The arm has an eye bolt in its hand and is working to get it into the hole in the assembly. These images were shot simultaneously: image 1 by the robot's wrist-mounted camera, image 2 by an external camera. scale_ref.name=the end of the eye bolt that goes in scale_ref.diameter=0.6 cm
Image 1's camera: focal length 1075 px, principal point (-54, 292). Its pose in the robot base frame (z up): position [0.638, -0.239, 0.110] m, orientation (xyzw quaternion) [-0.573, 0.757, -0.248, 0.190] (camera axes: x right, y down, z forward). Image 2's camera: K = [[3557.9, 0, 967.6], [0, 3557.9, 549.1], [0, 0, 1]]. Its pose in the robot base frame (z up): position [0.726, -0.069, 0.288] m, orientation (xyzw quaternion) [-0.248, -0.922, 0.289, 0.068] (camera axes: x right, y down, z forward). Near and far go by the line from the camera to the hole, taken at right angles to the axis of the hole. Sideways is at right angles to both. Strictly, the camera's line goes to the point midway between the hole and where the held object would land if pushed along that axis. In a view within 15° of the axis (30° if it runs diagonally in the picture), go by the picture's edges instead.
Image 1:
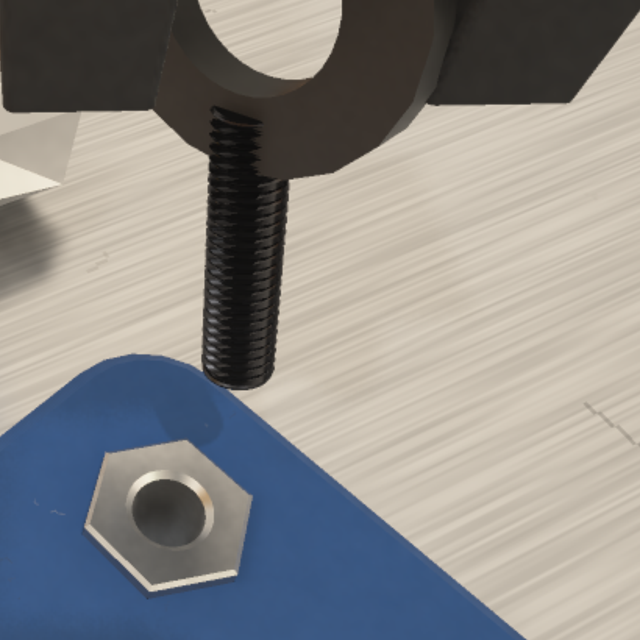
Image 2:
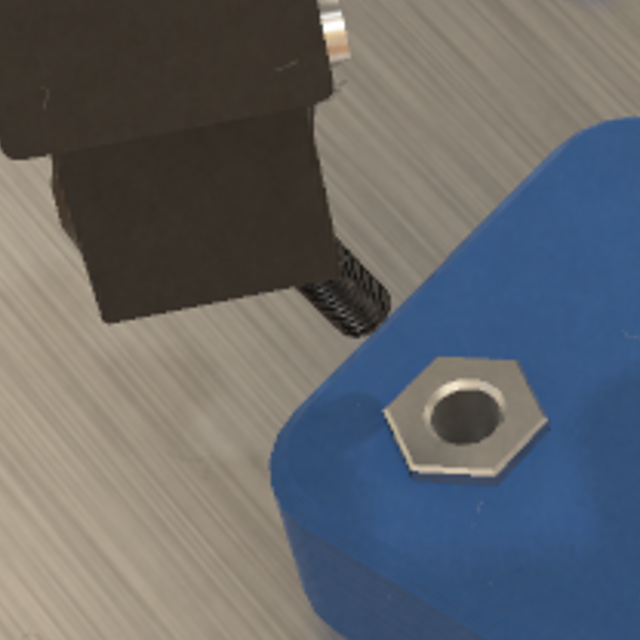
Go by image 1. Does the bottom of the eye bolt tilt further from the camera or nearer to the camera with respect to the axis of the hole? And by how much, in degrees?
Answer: 14° nearer
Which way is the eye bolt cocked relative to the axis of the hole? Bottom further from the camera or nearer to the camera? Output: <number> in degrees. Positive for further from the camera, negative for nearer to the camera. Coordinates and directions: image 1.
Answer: -14
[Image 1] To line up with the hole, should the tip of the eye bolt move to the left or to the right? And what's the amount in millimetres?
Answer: 1.0 mm left
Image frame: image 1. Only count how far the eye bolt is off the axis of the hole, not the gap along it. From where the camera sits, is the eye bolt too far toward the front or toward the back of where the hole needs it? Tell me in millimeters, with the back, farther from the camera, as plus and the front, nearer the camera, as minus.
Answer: +8.3 mm
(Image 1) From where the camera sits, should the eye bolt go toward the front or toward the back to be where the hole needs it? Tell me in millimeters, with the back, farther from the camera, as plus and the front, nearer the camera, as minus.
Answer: -8.3 mm
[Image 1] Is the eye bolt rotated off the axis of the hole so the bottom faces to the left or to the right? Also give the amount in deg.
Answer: 13° right
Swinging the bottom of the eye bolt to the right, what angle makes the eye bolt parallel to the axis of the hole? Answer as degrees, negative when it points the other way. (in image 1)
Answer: -13
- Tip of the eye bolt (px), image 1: (237, 369)
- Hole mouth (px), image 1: (169, 509)
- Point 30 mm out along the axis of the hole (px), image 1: (243, 315)
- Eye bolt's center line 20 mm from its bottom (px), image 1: (249, 158)
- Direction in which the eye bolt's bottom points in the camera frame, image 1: [0.11, 0.81, 0.57]
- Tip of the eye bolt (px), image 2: (363, 310)
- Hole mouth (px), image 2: (465, 412)
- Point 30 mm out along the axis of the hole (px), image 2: (418, 205)
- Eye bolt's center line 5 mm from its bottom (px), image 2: (338, 285)
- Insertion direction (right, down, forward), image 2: [0.02, 0.57, 0.82]
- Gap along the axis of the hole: 12.1 mm
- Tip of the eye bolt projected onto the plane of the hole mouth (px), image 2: (383, 390)
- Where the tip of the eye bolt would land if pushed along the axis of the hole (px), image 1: (209, 439)
